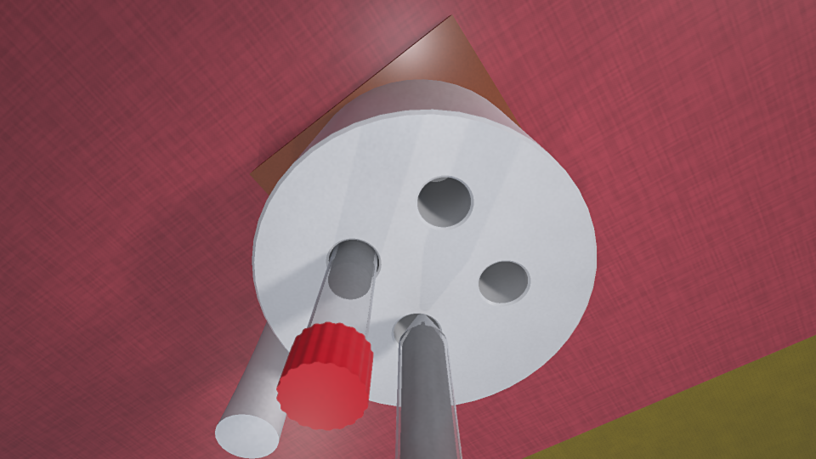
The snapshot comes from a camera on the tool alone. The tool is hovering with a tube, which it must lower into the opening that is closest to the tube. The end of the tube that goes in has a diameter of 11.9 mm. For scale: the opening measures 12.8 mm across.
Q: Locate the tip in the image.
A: (421, 318)
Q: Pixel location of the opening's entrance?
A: (416, 334)
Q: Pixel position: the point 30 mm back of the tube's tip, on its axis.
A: (426, 409)
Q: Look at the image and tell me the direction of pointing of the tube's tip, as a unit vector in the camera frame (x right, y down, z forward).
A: [0.00, -0.42, 0.91]
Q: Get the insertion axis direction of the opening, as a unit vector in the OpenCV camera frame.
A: [0.00, -0.42, 0.91]
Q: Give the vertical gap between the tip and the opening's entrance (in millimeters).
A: 1.7 mm
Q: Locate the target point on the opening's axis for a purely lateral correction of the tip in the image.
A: (417, 338)
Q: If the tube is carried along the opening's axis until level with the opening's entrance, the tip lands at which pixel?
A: (421, 314)
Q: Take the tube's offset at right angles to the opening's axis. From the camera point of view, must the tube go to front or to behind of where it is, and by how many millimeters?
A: To behind, 6.5 mm
